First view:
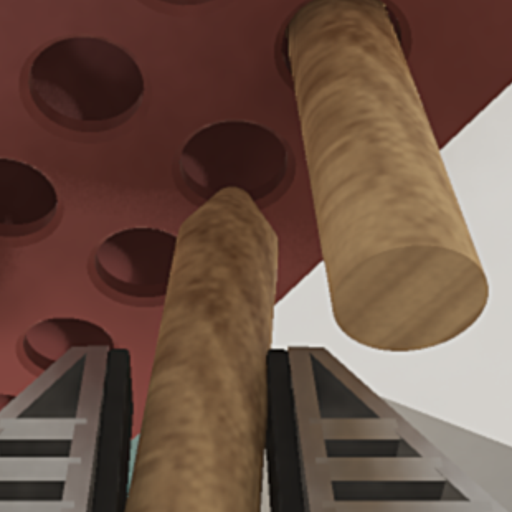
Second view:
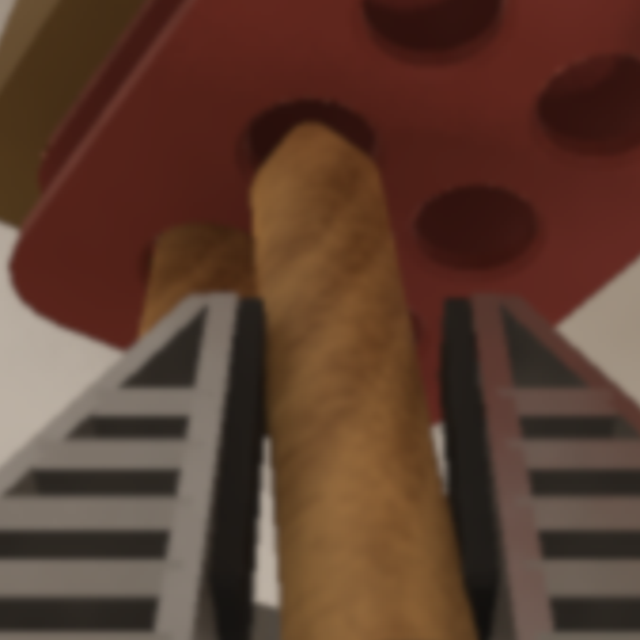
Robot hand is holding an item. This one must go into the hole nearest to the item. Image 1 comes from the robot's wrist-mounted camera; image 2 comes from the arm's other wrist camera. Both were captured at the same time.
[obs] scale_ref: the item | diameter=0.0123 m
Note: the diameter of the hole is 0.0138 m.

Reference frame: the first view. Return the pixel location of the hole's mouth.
[233, 169]
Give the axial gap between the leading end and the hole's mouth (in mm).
1.7
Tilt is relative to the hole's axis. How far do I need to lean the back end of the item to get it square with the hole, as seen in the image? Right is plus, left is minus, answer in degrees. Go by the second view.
-7°
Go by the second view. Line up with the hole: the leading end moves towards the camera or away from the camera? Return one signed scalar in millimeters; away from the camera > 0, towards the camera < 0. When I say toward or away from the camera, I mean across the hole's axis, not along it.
+3.7
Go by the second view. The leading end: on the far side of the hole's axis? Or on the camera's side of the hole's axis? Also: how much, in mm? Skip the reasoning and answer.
3.7 mm to the camera's side
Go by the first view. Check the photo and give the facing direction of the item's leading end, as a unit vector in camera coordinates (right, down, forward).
[0.12, -0.62, 0.78]
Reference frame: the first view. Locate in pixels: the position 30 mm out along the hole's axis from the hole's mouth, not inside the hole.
[244, 365]
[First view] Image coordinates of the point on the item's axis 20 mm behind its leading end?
[216, 329]
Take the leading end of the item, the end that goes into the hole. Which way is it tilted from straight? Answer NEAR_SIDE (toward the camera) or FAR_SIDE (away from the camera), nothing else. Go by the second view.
FAR_SIDE
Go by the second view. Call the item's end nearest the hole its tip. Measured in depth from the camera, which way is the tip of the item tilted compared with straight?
Away from the camera
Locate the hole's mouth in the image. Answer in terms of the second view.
[310, 155]
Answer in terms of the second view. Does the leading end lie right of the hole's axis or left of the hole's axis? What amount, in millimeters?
0.2 mm left
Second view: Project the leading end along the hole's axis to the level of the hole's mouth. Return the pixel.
[310, 129]
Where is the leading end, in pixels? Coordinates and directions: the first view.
[233, 200]
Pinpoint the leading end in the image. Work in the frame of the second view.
[309, 141]
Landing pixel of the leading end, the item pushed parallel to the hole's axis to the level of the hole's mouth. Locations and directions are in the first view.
[232, 191]
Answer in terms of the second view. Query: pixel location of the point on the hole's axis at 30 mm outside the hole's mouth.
[298, 415]
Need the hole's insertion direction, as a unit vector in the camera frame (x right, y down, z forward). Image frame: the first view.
[0.00, -0.57, 0.82]
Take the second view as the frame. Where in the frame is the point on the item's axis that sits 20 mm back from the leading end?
[330, 293]
